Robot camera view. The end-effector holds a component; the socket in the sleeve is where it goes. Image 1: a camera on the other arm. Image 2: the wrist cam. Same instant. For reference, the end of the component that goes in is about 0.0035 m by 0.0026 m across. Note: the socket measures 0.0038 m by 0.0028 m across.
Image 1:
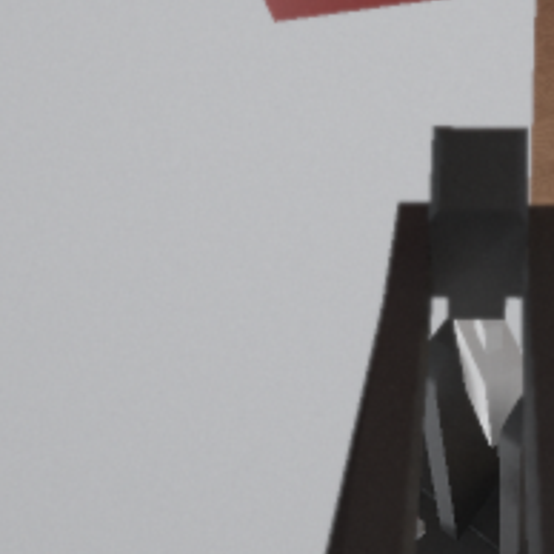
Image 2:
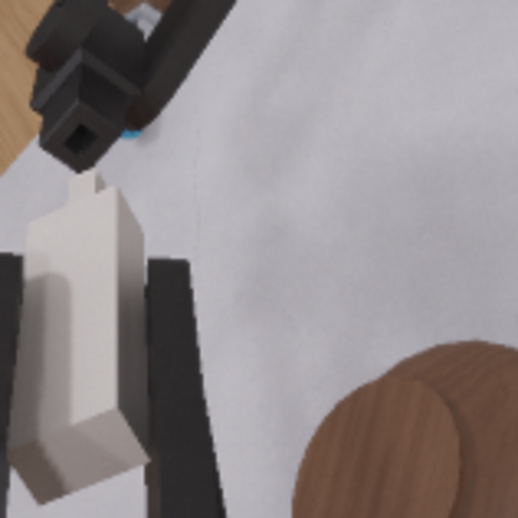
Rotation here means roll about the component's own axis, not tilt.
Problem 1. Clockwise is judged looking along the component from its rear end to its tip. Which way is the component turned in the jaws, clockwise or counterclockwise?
Counterclockwise

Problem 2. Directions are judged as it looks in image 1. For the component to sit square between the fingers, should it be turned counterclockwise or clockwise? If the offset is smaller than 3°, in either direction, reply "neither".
Counterclockwise

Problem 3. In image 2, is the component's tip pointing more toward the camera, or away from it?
Away

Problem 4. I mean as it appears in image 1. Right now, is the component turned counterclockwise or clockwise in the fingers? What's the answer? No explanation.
Clockwise

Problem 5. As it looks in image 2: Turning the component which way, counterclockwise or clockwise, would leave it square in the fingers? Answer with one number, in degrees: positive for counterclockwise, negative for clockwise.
-29
